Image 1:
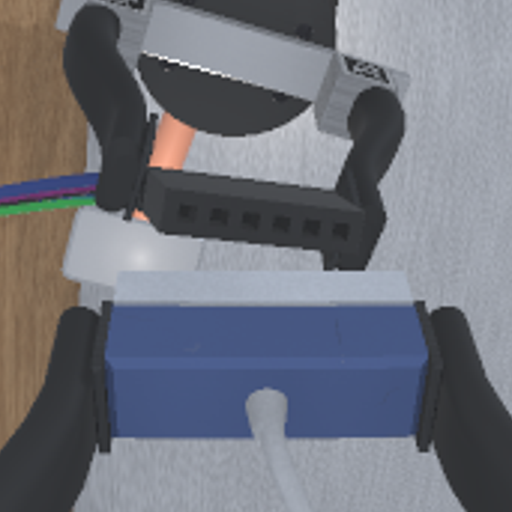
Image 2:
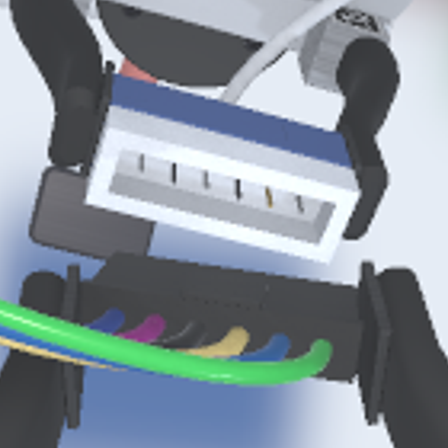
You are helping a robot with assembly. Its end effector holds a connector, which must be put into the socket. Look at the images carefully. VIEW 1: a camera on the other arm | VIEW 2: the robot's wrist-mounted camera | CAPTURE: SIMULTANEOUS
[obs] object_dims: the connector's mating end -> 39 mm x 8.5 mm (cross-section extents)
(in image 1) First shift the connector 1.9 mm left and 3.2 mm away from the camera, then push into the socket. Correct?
No. Swing the connector's rear end 16 degrees right and 14 degrees toward the camera, pivoting on its leading end. Turn it 12 degrees clockwise, as seen from its rear end. Then make that move, and push it straight in.

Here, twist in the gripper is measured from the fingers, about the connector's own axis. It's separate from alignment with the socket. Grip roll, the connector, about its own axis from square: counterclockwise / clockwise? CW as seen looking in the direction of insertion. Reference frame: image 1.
Clockwise
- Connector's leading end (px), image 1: (266, 223)
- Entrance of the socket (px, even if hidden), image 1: (261, 311)
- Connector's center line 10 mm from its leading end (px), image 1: (250, 210)
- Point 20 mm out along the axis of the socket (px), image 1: (257, 248)
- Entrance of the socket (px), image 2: (223, 198)
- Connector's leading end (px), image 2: (233, 293)
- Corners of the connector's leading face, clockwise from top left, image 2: (116, 250), (358, 285), (350, 336), (111, 300)
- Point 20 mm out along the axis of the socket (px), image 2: (228, 262)
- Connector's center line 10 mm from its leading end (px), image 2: (225, 313)
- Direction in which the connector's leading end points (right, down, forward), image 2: [0.20, -0.21, 0.96]
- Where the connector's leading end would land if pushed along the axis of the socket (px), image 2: (226, 216)
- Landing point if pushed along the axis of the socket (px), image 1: (271, 294)
